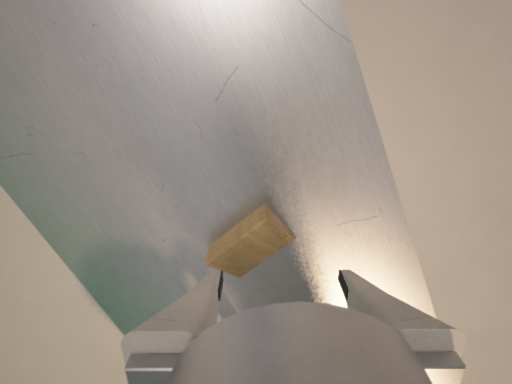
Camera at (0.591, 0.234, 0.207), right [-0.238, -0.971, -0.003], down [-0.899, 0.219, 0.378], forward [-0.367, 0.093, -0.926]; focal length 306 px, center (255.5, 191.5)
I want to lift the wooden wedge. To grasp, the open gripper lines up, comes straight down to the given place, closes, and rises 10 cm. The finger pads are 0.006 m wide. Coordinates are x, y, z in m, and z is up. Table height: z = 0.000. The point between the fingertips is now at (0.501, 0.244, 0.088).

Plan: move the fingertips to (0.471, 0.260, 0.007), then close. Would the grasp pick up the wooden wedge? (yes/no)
no

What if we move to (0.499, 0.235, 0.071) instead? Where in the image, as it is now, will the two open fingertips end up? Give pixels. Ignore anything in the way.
(244, 253) and (347, 253)

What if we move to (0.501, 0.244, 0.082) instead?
(224, 267) and (335, 266)
